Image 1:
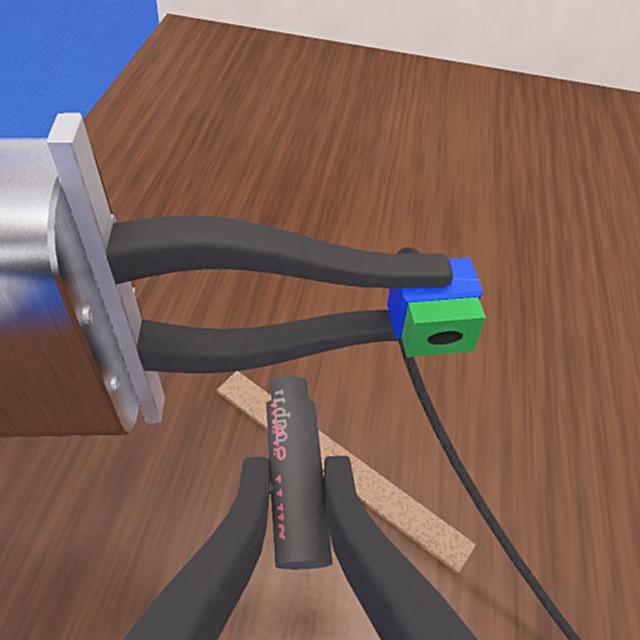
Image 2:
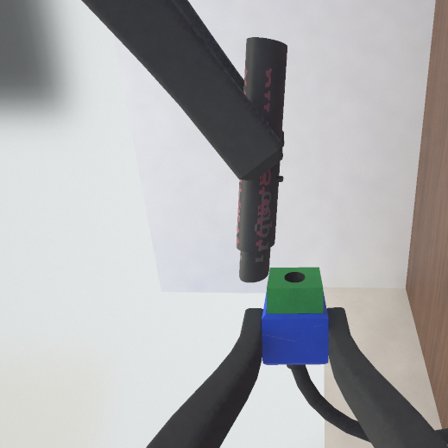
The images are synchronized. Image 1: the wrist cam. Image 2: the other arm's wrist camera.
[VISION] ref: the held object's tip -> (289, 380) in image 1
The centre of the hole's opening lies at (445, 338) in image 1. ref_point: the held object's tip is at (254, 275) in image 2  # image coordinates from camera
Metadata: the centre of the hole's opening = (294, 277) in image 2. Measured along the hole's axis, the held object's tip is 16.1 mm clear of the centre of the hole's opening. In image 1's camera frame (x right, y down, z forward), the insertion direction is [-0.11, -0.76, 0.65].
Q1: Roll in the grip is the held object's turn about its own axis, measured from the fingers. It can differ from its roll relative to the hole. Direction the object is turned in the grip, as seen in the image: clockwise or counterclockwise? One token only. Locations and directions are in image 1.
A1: clockwise
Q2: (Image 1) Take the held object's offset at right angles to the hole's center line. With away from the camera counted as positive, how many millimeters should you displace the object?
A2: 18.7 mm
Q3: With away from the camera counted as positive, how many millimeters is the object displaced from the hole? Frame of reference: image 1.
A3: -18.7 mm
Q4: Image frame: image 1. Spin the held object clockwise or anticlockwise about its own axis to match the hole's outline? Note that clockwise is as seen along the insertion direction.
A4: anticlockwise
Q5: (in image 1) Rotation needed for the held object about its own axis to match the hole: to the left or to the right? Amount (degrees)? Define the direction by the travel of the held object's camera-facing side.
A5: left, 13.8 deg
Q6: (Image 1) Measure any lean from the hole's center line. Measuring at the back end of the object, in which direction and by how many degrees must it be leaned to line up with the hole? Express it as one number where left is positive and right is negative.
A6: -2.2°
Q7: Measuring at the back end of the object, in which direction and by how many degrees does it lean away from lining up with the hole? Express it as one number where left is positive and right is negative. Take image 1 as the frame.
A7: +2.2°
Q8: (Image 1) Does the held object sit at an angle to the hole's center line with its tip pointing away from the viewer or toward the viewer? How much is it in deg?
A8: toward, 4.2 deg
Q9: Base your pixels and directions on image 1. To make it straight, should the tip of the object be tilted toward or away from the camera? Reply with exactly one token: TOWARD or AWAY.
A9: AWAY
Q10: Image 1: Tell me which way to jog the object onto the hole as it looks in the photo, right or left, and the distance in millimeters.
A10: Right, 45.5 millimeters
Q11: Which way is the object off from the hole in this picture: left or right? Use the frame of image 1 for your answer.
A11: left
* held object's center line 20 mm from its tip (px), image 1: (294, 451)
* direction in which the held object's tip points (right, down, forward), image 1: [-0.09, -0.81, 0.58]
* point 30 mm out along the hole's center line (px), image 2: (293, 183)
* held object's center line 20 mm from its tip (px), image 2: (259, 181)
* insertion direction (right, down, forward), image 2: [0.01, 0.99, 0.16]
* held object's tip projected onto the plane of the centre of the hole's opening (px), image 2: (255, 347)
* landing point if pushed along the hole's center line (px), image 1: (283, 333)
